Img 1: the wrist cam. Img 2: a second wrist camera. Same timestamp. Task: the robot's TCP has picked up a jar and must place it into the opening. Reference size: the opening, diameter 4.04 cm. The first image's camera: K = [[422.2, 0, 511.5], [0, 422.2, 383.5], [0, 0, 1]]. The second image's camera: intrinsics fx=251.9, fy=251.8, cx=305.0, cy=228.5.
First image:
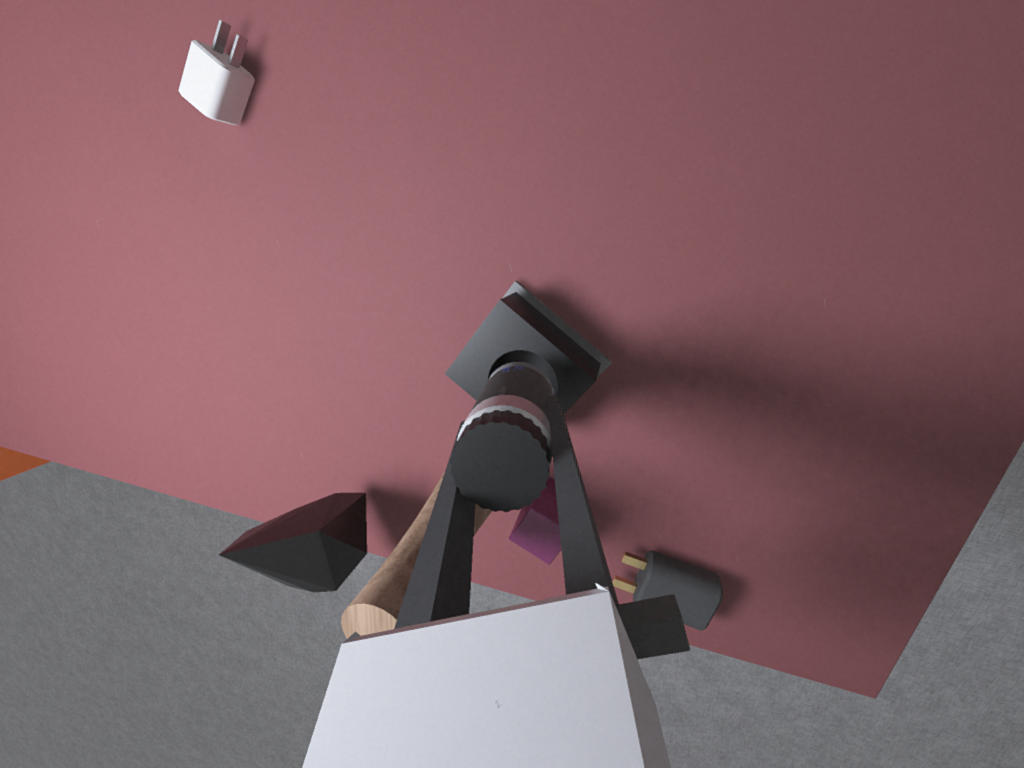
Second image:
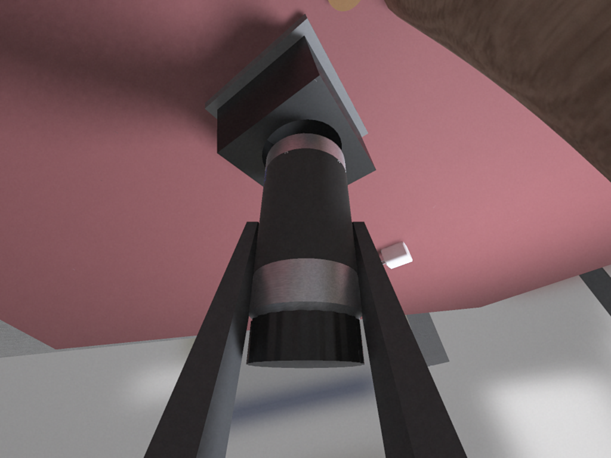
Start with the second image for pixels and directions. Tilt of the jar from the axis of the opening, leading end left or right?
right

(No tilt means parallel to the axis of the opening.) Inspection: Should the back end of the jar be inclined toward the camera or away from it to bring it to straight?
The back end should be inclined 2.2° away from the camera.

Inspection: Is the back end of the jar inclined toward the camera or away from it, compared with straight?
The back end is inclined 2.2° toward the camera.

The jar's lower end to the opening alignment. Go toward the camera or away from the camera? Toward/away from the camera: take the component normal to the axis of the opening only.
away

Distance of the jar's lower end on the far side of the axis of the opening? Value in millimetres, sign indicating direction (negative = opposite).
-2.4
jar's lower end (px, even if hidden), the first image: (519, 394)
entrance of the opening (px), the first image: (522, 385)
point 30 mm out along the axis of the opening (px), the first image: (507, 404)
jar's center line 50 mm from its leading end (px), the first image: (509, 429)
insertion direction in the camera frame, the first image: [0.27, -0.32, 0.91]
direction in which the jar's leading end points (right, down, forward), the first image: [0.10, -0.28, 0.95]
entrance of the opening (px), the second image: (302, 155)
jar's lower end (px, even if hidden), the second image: (305, 163)
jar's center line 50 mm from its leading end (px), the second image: (305, 258)
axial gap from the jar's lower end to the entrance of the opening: 8.1 mm
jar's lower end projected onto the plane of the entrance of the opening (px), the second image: (302, 151)
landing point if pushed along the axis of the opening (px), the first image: (523, 389)

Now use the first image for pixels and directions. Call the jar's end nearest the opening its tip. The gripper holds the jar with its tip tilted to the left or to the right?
The tip is tilted to the left.

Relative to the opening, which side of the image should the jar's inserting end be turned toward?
Right
